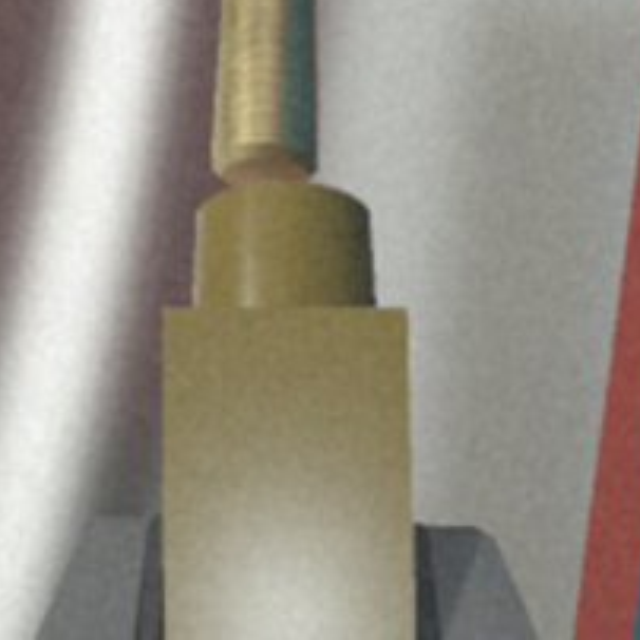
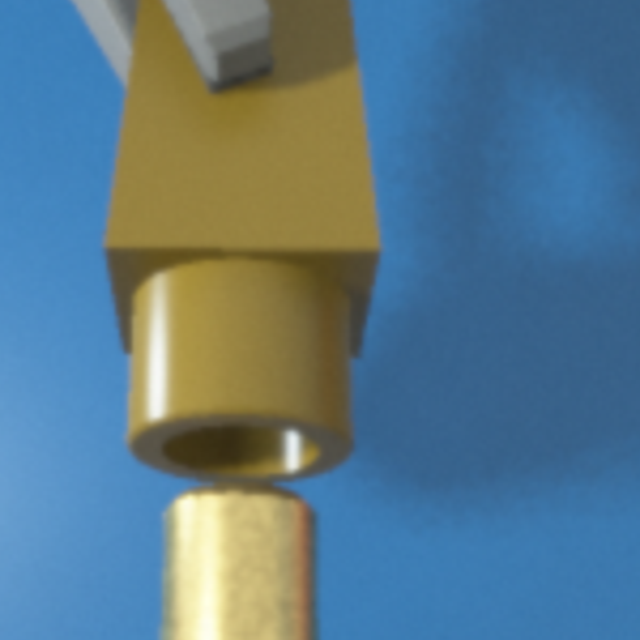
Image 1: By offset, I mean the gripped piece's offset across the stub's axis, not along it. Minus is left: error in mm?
1.8 mm
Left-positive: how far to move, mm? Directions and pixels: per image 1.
1.8 mm
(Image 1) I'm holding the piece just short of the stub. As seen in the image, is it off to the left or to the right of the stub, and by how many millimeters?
To the right, 1.8 mm
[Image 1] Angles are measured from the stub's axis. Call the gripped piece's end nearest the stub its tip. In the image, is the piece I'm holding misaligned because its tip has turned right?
No
